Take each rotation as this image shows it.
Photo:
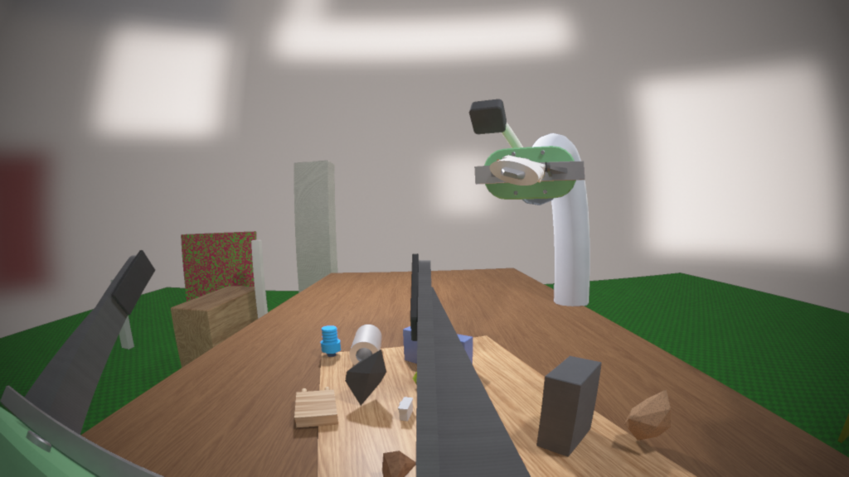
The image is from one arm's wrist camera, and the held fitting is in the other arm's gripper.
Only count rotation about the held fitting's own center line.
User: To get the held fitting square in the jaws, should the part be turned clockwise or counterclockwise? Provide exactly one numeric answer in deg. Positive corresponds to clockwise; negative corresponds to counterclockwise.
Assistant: -17
